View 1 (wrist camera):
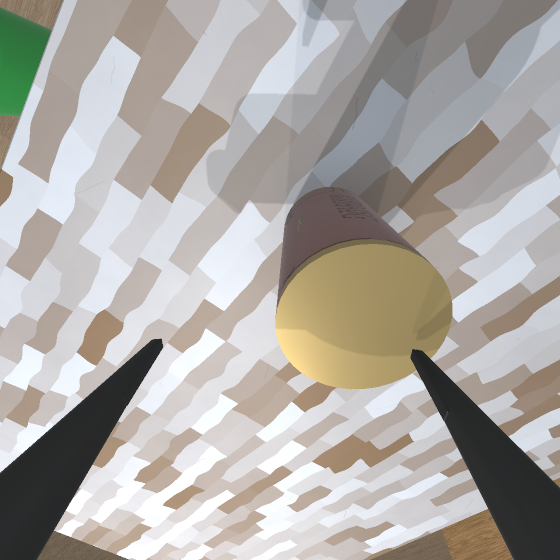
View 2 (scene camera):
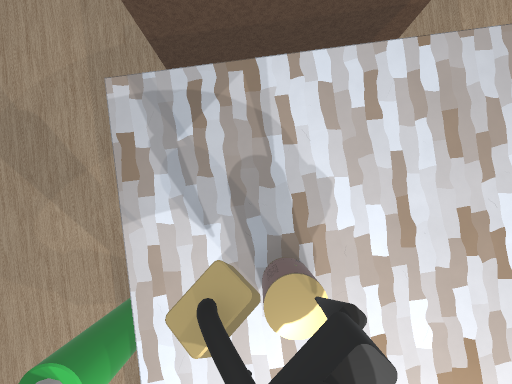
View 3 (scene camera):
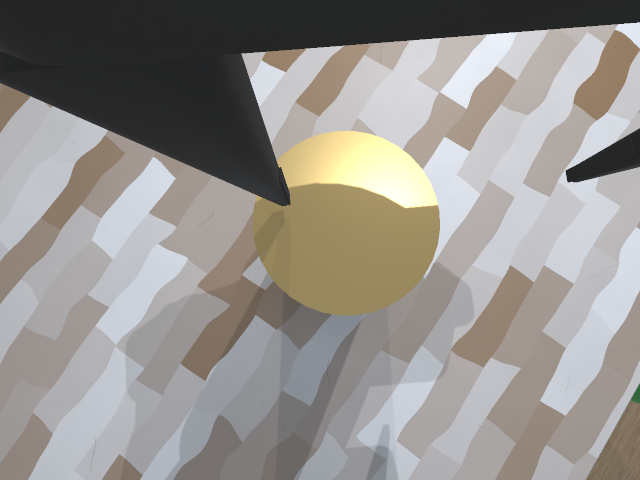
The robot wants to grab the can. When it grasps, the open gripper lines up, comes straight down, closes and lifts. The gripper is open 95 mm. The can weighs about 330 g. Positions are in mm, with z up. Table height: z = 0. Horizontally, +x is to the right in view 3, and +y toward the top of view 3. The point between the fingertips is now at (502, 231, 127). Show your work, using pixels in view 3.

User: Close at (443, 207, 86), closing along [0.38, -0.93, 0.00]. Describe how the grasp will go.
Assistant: Open fingertips: (233, 168) and (311, 368)
Their height above the table: 86 mm
Way in: clear.
The fingers overlap it by 36 mm from their tips.
They meet a corner or a slope.
That's too steep for friction to hold.
Answer: It slips out as the fingers close.
